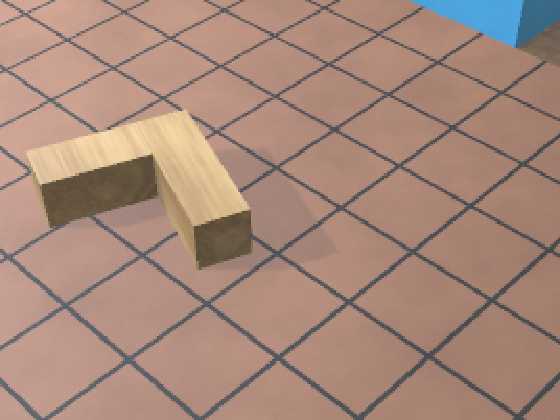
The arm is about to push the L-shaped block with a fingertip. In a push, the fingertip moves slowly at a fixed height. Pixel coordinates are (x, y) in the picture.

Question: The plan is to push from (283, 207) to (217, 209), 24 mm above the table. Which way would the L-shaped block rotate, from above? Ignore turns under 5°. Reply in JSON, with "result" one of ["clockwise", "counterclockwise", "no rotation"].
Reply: {"result": "clockwise"}
